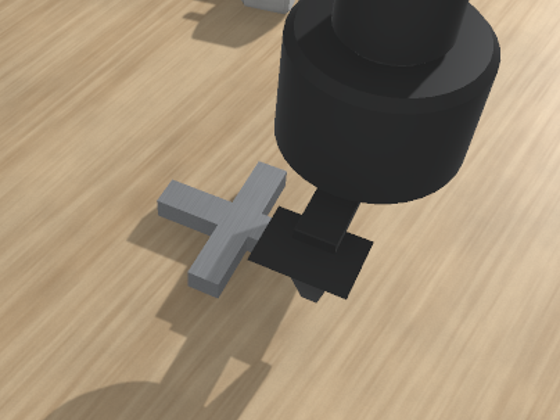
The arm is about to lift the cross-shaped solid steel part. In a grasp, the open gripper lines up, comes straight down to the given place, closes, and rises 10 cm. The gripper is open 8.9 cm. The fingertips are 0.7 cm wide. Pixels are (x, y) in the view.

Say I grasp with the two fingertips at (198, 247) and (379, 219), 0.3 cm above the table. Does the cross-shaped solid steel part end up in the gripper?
Yes
